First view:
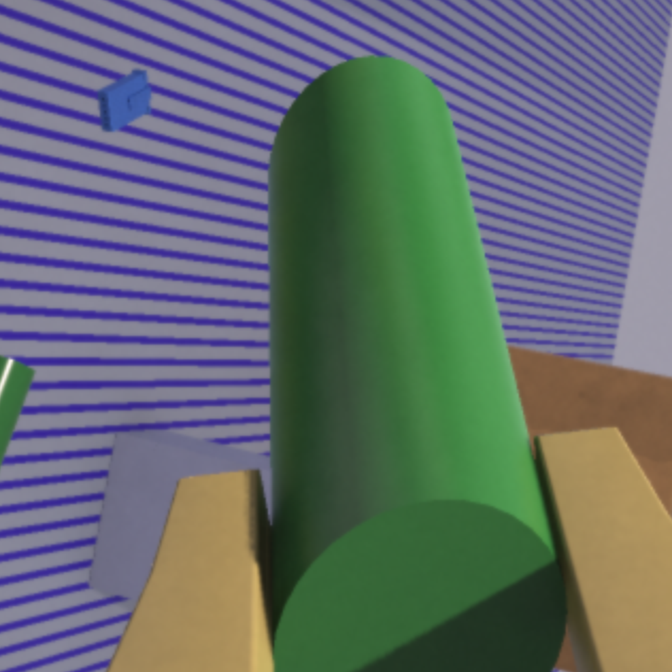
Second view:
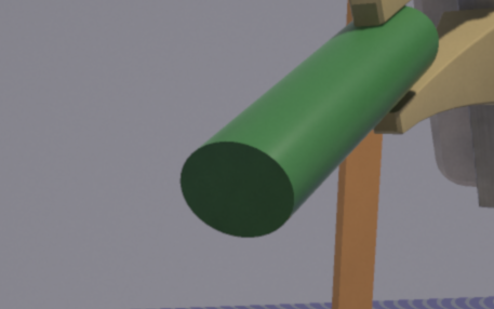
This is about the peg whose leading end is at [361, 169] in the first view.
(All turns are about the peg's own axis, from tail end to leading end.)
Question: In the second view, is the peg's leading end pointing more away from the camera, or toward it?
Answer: toward

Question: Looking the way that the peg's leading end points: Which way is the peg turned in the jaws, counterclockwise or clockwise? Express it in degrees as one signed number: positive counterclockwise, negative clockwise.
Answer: -17

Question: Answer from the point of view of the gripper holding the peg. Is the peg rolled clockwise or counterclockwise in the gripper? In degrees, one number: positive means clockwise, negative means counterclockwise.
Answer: +17
